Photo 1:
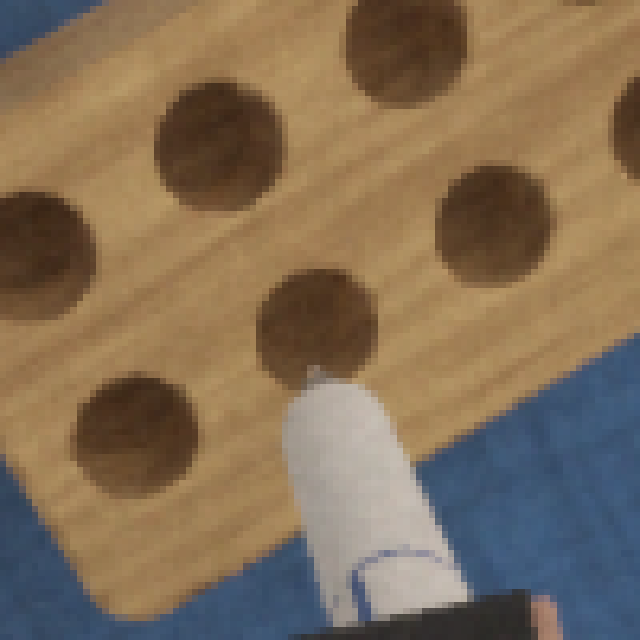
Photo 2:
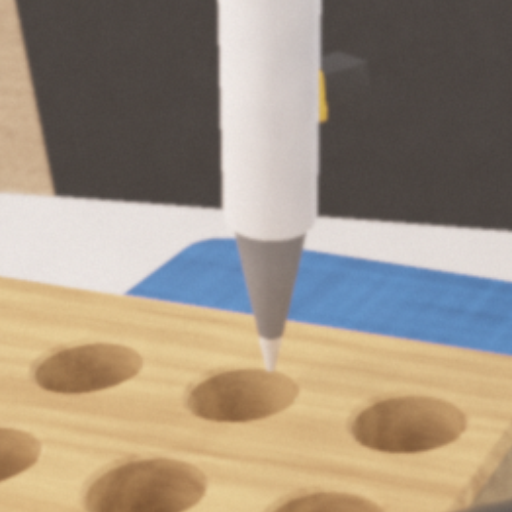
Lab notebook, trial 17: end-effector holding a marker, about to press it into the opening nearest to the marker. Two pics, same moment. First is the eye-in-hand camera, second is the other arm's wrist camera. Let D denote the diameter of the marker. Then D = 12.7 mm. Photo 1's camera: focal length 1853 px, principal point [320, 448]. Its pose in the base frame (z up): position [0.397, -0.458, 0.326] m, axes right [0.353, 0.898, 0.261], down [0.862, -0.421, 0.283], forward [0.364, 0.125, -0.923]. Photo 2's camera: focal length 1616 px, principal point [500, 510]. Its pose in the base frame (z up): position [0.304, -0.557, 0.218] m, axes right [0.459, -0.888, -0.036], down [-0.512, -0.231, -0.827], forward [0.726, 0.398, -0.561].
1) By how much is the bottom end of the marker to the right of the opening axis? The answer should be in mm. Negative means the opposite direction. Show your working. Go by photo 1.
Leading end at [312, 372], opening at [318, 333]
Gap along the axis ≈ 2.7 mm
Pushed straight in, it lands at [307, 367]
Its miss has a component of 10.7 px left
Scale that way ≈ 7.42 px/mm
Offset = 10.7 / 7.42 = 1.4 mm
Answer: -1.4

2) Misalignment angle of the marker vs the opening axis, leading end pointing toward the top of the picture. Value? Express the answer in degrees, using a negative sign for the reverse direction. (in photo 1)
1

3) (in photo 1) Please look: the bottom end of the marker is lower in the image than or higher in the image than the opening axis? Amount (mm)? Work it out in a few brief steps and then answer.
Leading end at [312, 372], opening at [318, 333]
Gap along the axis ≈ 2.7 mm
Pushed straight in, it lands at [307, 367]
Its miss has a component of 33.2 px toward the bottom of the picture
Scale that way ≈ 7.44 px/mm
Offset = 33.2 / 7.44 = 4.5 mm
Answer: Lower, 4.5 mm
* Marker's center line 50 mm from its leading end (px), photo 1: [361, 506]
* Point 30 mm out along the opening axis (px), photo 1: [386, 392]
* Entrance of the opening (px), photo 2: [242, 391]
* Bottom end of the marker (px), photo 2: [270, 368]
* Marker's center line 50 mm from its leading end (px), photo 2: [270, 53]
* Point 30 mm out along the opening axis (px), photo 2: [215, 204]
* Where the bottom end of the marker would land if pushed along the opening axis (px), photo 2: [272, 384]
